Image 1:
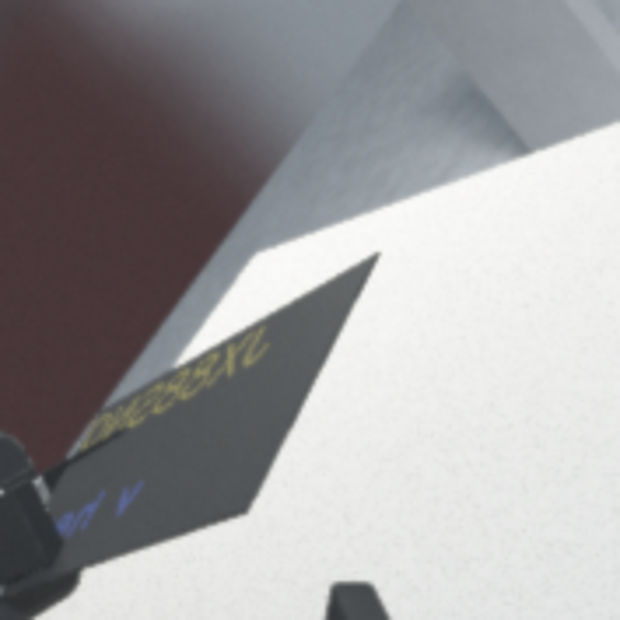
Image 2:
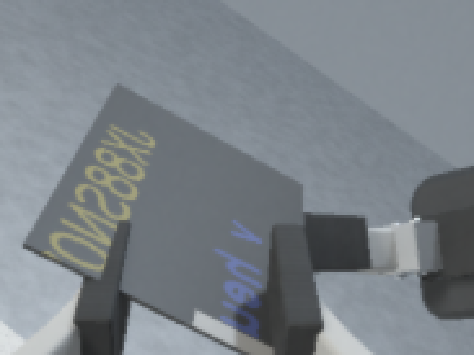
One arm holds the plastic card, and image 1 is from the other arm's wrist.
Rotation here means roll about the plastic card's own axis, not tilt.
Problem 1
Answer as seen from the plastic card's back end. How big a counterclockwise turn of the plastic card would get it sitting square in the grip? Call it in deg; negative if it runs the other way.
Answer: 27
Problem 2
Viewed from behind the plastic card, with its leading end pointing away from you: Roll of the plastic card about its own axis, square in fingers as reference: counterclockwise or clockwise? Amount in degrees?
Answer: Clockwise, 27°
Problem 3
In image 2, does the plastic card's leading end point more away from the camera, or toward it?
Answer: Away
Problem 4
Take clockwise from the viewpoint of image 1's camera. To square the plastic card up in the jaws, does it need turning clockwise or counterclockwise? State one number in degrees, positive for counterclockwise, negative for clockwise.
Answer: -27
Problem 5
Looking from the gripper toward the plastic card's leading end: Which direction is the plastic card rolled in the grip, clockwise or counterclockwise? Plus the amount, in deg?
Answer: Clockwise, 27°
